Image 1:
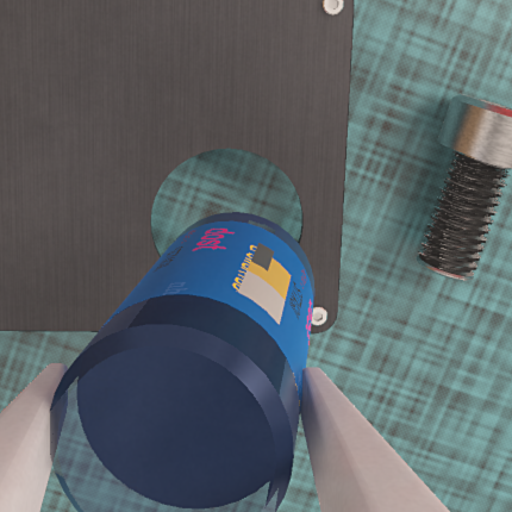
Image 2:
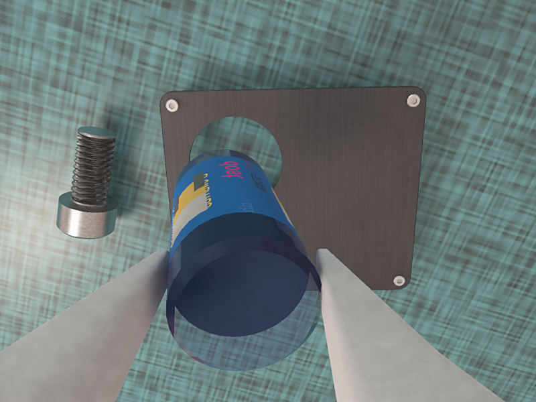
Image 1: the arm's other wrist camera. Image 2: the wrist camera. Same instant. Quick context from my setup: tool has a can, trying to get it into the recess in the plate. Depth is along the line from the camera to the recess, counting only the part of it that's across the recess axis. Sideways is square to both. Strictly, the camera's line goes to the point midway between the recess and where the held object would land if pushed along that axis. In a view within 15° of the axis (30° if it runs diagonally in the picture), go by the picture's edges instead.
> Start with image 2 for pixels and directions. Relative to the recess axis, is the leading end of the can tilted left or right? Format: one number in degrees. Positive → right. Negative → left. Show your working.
Leading end at (222, 194)
50 mm back along its center line: (238, 269)
If it were straight, that would be at (196, 263)
The difference has a component of 41.4 px right
At about 4.43 px/mm, that's 41.4 / 4.43 = 9.3 mm
Its back end leans asin(9.3 / 50) = 11° that way, so its leading end points left
Answer: -11
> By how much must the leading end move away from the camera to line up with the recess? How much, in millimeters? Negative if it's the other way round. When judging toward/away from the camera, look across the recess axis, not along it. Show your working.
Image 2: leading end at (222, 194), recess at (235, 163)
Image 1: leading end at (237, 285), recess at (227, 223)
Let g be the gap along the axis, d the offset away from image 2's camera, and s the offset to the right in image 2
s ≈ -0.7 mm
In image 2 it looks 10.9 mm out along the axis: 0.26 g + 0.96 d + 0.01 s = 10.9
In image 1 it looks 12.6 mm out along the axis: 0.28 g - 0.82 d - 0.49 s = 12.6
Solving: g = 43.0 mm, d = -0.3 mm
Answer: +0.3
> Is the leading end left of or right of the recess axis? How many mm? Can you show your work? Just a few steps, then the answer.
Leading end at (222, 194), recess at (235, 163)
Gap along the axis ≈ 43.0 mm
Pushed straight in, it lands at (234, 161)
Its miss has a component of 1.7 px left
Scale that way ≈ 2.41 px/mm
Offset = 1.7 / 2.41 = 0.7 mm
Answer: 0.7 mm left
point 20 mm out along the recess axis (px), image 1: (230, 247)
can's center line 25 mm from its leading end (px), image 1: (218, 329)
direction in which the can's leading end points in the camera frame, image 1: [0.15, -0.15, 0.98]
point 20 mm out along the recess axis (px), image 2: (230, 176)
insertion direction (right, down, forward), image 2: [0.02, -0.33, 0.94]
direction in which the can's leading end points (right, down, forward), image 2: [-0.17, -0.36, 0.92]
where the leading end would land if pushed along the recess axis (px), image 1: (229, 225)
